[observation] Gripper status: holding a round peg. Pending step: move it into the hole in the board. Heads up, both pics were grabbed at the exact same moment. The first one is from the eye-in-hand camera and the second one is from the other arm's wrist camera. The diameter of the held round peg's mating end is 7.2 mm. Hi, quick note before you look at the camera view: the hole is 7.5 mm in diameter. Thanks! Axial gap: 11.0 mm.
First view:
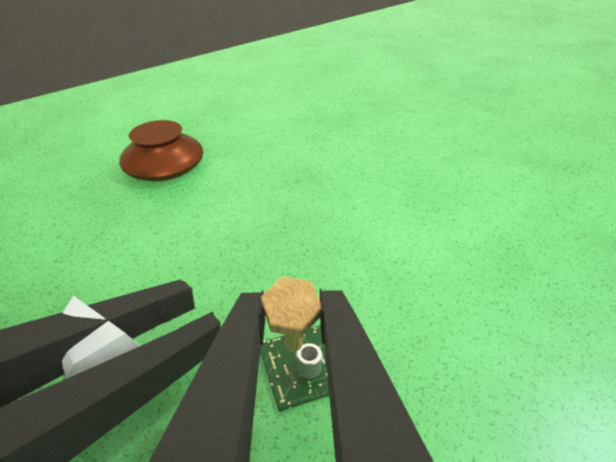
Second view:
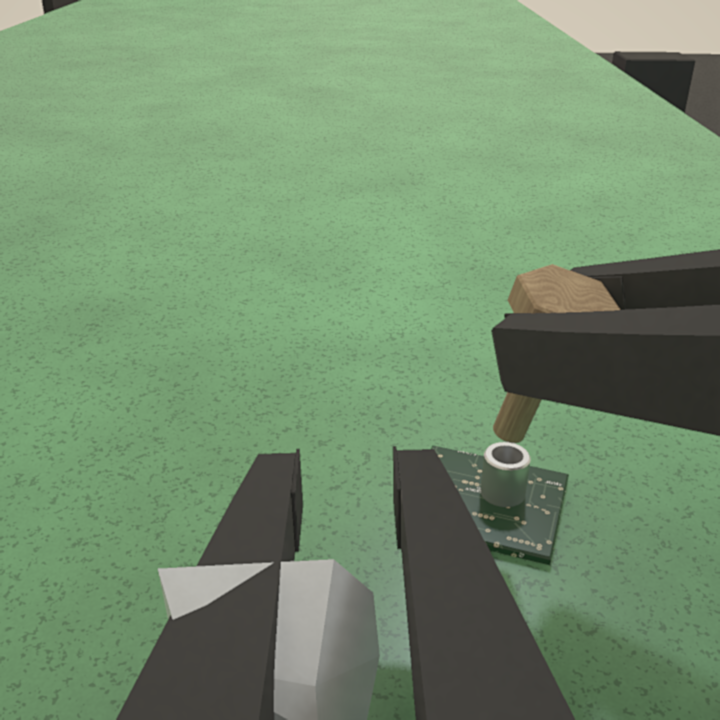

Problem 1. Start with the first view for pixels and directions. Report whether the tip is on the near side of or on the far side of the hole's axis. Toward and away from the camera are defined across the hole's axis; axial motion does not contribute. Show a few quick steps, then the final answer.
The first view: tip at (293, 343), hole at (309, 353)
The second view: tip at (508, 431), hole at (507, 454)
Let g be the gap along the axis, d the offset away from the first view's camera, and s the offset to the right in the first view
s ≈ -6.3 mm
In the first view it looks 4.1 mm out along the axis: 0.56 g + 0.83 d + 0.02 s = 4.1
In the second view it looks 5.0 mm out along the axis: 0.81 g + 0.23 d + 0.54 s = 5.0
Solving: g = 11.0 mm, d = -2.4 mm
Answer: Near side
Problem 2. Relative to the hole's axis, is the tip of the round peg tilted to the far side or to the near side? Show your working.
If it were straight, the round peg would be seen about 35° from end-on
It's seen about 21° from end-on
Its back end leans 35 - 21 = 14° to the near side, so its tip points to the far side
Answer: Far side
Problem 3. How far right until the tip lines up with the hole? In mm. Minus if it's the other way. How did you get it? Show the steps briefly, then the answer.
Tip at (293, 343), hole at (309, 353)
Gap along the axis ≈ 11.0 mm
Pushed straight in, it lands at (294, 358)
Its miss has a component of 14.7 px left
Scale that way ≈ 2.34 px/mm
Offset = 14.7 / 2.34 = 6.3 mm
Answer: 6.3
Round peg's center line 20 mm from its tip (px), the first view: (292, 322)
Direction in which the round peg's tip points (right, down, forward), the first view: [0.02, 0.56, 0.83]
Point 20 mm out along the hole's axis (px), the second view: (516, 381)
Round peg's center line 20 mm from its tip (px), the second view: (539, 362)
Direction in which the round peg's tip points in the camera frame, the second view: [-0.21, 0.77, 0.61]
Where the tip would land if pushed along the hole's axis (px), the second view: (503, 471)
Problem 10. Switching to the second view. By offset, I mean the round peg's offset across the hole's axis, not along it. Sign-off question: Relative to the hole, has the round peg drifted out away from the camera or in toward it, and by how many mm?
In toward the camera, 6.7 mm
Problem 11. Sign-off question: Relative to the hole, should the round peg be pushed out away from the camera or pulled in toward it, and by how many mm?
Out away from the camera, 6.7 mm
